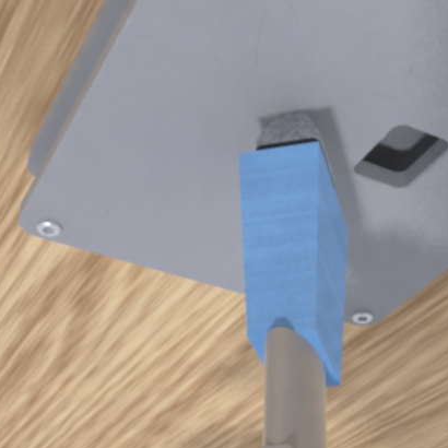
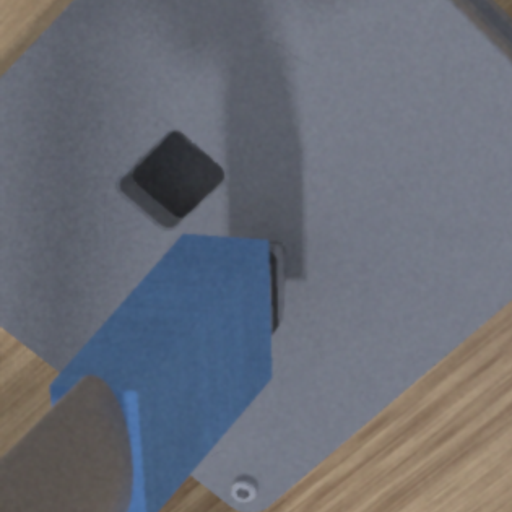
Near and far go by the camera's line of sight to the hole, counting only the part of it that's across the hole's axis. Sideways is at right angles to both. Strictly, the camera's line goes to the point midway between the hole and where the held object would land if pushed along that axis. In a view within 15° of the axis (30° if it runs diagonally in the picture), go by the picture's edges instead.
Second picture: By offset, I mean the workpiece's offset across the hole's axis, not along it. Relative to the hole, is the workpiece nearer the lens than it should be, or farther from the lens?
Nearer
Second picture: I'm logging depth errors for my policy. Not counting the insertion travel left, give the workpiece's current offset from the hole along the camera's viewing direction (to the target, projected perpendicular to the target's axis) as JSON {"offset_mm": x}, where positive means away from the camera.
{"offset_mm": -1}
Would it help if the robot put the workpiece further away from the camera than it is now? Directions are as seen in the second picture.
Yes
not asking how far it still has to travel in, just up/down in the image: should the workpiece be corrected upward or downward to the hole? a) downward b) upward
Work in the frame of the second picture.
b
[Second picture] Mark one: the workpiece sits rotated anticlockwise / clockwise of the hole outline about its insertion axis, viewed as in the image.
anticlockwise
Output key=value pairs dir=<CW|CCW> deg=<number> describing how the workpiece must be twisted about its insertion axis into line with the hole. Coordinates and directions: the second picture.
dir=CW deg=42
